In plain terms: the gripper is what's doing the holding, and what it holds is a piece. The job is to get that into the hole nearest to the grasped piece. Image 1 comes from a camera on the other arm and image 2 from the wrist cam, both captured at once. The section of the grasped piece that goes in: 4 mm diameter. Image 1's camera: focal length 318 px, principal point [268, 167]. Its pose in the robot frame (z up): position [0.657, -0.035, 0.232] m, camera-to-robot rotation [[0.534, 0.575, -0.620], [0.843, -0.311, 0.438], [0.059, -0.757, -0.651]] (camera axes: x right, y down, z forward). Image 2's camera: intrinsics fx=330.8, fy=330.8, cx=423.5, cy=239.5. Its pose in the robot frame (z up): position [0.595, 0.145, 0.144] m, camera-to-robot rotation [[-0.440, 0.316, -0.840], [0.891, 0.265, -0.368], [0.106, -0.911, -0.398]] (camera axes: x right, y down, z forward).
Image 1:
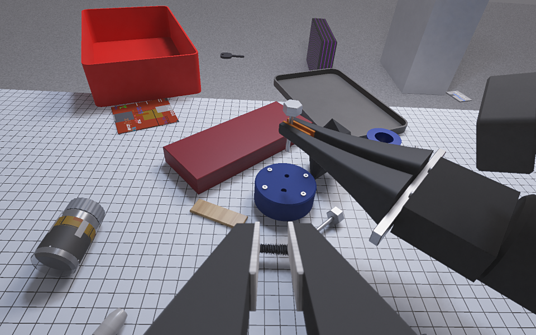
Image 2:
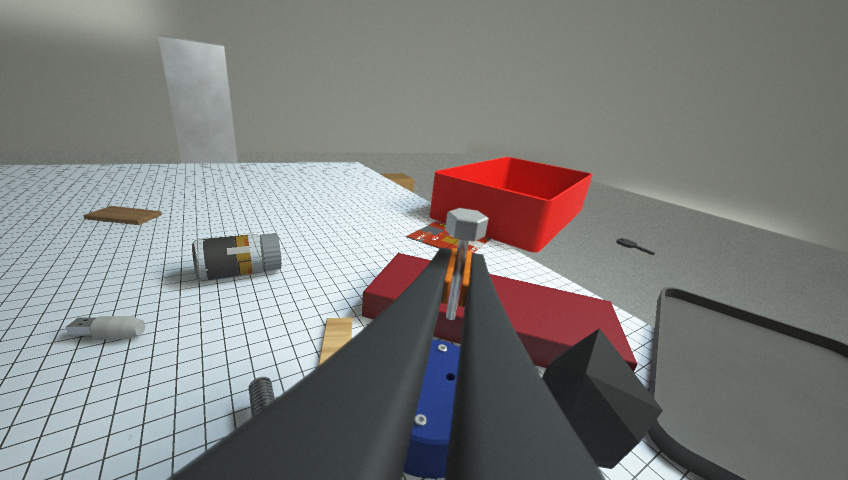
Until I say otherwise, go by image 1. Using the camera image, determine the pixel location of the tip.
[287, 150]
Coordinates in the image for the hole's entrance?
[286, 175]
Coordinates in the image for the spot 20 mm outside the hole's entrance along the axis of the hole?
[288, 160]
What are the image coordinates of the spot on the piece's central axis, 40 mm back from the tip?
[292, 112]
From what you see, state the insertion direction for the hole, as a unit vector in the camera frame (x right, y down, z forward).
[-0.06, 0.76, 0.65]
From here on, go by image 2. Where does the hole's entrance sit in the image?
[450, 376]
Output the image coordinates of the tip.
[450, 317]
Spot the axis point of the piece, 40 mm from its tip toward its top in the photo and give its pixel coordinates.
[464, 233]
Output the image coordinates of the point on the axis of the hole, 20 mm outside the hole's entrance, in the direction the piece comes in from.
[456, 343]
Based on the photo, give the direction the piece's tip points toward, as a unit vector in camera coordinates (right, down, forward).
[-0.11, 0.91, 0.40]
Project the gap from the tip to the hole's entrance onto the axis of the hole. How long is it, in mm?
34 mm
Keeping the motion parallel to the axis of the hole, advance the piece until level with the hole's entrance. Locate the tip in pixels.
[440, 374]
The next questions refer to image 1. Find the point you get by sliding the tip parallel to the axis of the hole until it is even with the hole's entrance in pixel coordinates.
[283, 177]
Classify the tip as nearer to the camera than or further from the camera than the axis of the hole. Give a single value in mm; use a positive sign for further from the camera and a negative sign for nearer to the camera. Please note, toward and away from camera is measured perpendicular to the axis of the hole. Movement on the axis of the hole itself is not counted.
-4
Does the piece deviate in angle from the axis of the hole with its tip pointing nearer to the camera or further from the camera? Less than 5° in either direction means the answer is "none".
none
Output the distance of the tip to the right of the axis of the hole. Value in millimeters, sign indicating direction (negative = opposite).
-3
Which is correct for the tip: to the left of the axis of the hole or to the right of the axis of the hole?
left
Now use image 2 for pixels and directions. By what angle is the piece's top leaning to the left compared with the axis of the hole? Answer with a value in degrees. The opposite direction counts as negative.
0
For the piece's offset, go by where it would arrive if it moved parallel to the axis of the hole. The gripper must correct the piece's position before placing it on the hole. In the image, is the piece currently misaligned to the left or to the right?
To the left
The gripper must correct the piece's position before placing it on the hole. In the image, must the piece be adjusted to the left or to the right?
To the right
